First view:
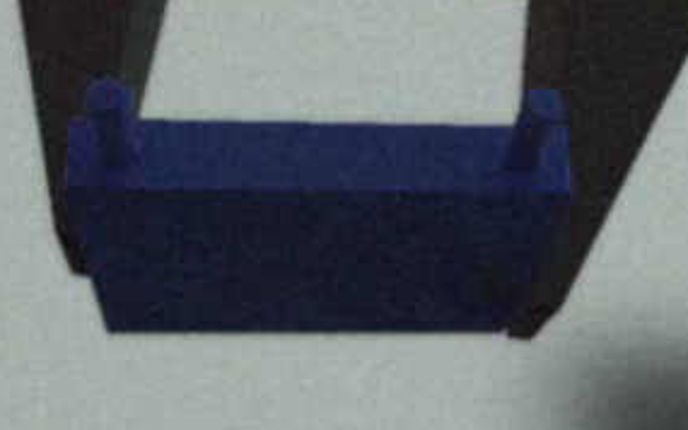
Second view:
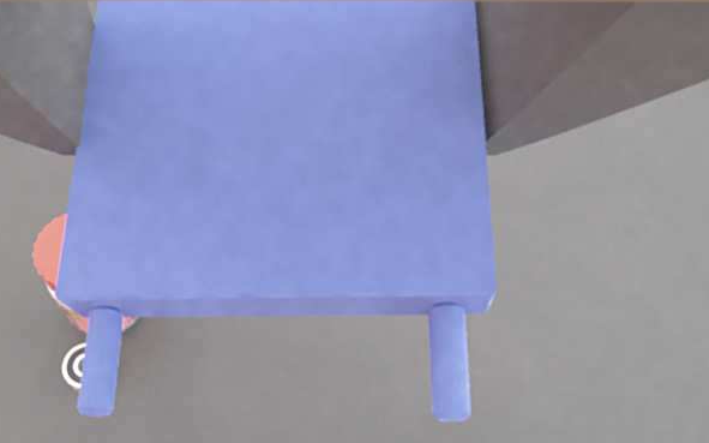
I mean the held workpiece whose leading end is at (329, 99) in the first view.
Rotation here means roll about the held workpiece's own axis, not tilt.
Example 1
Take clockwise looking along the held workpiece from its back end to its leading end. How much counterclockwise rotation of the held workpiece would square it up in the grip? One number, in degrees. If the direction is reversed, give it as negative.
8
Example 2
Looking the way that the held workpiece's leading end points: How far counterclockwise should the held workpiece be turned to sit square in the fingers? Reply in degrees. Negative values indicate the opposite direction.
8
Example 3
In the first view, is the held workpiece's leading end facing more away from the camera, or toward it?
Toward
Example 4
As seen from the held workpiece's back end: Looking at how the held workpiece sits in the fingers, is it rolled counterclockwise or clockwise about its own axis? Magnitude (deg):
Clockwise, 8 degrees
